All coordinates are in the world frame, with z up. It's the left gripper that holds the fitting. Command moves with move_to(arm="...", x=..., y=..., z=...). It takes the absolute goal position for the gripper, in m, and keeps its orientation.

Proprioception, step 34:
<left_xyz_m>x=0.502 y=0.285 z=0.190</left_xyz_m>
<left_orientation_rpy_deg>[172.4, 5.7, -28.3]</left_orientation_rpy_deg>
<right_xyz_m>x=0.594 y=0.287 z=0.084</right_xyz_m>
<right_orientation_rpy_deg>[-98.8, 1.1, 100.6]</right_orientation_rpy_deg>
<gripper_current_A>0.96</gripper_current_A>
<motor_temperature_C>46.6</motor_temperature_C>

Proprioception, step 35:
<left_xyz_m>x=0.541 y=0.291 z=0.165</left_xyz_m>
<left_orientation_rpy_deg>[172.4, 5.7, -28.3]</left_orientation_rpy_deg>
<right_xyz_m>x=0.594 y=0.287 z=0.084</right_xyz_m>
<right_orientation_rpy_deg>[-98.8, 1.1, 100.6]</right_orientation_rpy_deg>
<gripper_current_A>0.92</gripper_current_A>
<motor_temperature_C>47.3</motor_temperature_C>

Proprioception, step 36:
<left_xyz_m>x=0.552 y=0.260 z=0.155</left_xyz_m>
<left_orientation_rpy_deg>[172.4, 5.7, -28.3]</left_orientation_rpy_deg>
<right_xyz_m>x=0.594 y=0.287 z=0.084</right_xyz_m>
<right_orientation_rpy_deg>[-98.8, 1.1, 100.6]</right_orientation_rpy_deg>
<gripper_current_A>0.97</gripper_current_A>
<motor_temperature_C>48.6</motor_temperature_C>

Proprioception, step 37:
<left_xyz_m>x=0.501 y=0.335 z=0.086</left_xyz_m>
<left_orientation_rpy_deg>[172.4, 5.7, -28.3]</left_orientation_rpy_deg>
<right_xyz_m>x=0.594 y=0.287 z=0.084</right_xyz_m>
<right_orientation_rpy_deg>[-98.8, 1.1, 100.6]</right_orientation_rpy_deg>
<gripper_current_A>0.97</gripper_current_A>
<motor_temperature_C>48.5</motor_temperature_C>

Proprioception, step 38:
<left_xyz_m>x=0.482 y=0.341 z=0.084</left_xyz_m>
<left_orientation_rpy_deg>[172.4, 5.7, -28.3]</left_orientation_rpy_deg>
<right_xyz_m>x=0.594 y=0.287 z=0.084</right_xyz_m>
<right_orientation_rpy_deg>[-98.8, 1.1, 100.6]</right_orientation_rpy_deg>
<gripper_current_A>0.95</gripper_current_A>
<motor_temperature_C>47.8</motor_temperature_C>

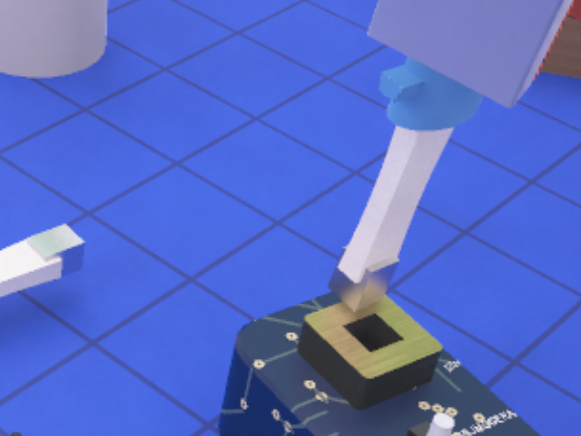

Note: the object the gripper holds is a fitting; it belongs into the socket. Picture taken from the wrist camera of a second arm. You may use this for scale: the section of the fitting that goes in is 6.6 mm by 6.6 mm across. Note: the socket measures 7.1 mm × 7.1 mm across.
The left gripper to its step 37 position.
move_to(arm="left", x=0.501, y=0.335, z=0.086)

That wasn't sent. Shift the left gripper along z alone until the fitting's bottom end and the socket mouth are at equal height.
move_to(arm="left", x=0.482, y=0.341, z=0.083)
